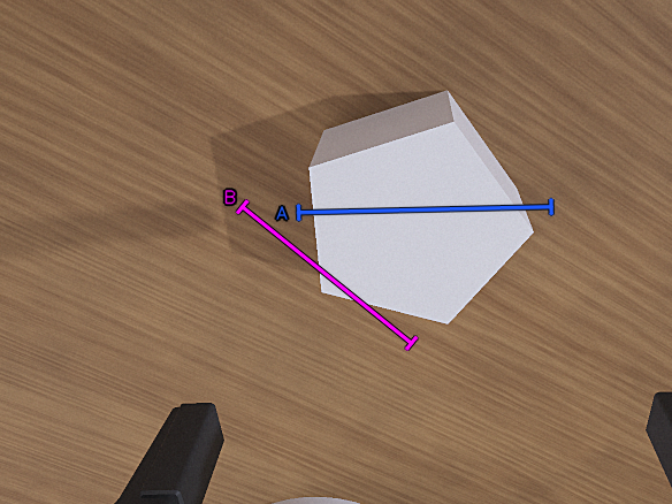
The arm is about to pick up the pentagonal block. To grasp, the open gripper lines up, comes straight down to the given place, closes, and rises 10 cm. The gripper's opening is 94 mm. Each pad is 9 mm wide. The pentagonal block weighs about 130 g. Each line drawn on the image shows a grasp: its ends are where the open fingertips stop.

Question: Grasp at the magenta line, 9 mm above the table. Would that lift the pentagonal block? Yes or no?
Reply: No
